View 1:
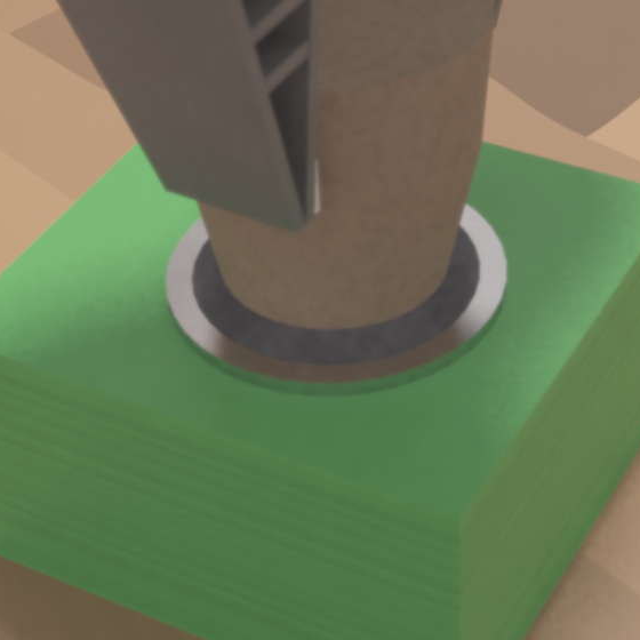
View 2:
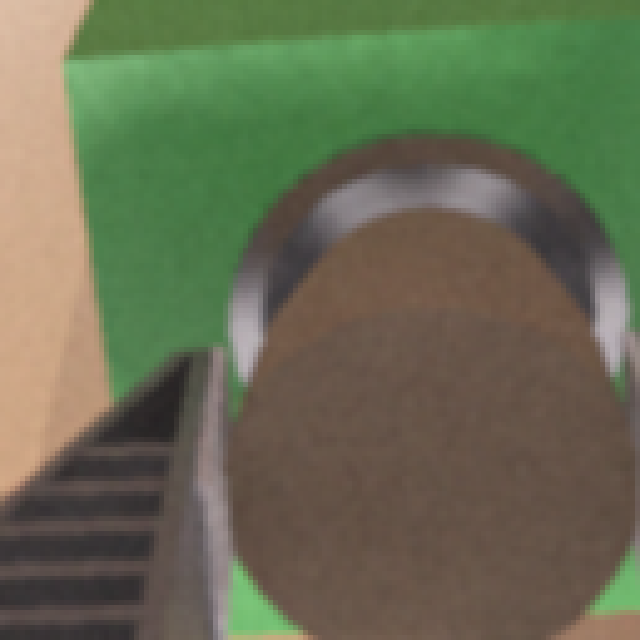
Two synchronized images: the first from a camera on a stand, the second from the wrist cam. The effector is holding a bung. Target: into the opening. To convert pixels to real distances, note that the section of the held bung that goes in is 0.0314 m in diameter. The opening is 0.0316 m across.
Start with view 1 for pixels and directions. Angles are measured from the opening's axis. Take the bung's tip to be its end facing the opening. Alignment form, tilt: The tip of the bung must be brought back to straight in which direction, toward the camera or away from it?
The tip must be brought back 2° away from the camera.

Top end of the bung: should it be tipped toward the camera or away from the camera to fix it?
toward
